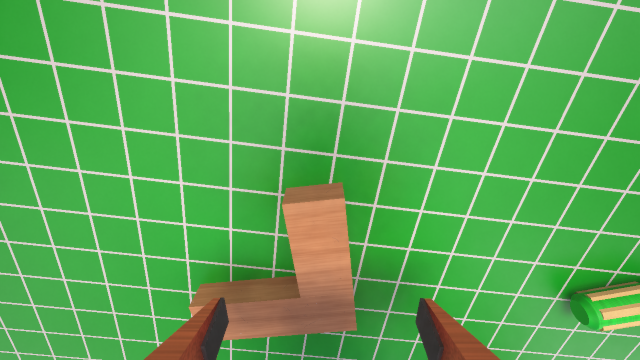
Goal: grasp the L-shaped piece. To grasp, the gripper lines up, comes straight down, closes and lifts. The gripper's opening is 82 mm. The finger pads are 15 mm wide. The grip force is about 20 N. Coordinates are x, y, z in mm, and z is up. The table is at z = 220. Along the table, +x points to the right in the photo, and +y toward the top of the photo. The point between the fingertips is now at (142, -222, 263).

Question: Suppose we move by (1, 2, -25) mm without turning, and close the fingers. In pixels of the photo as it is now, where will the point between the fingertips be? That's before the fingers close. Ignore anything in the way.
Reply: (323, 265)

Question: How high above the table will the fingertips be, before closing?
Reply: 18 mm

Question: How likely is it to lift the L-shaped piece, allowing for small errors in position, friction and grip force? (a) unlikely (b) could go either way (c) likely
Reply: b

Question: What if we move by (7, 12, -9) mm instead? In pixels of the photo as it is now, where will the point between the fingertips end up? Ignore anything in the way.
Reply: (337, 273)

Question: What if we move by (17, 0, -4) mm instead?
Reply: (359, 301)
